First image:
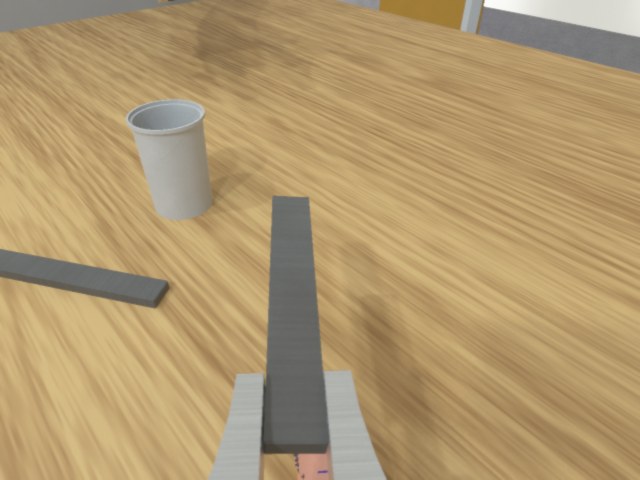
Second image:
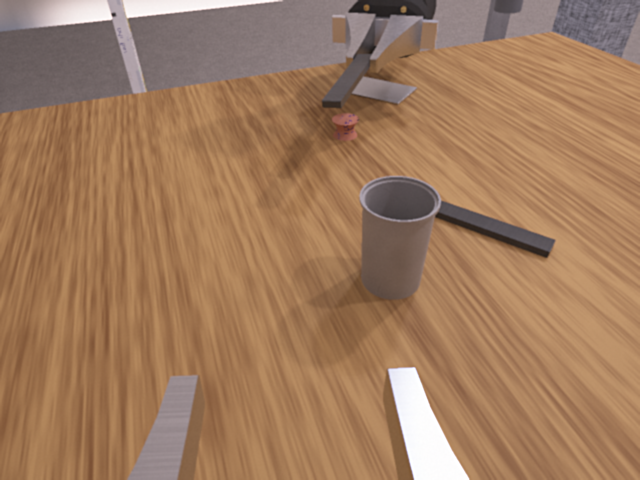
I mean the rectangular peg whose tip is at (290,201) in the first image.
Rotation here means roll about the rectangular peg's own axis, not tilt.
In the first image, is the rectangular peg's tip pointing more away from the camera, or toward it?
Away

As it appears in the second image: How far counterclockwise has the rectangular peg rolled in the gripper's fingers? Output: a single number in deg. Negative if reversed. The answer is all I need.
+4

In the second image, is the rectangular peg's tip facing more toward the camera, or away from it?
Toward
